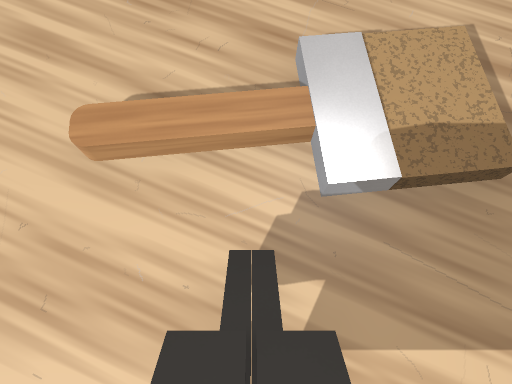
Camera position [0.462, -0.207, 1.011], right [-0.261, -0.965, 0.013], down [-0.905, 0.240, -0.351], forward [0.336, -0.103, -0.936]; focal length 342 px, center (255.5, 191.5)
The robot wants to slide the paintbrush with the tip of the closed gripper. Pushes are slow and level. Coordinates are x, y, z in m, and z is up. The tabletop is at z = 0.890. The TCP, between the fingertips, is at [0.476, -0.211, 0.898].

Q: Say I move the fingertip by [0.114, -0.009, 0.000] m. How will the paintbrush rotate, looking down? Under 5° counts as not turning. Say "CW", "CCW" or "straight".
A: CW

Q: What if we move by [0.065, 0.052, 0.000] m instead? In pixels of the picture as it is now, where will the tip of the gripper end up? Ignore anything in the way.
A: [73, 136]

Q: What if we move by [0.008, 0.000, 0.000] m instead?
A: [245, 248]

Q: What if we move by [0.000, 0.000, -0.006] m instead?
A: [251, 274]
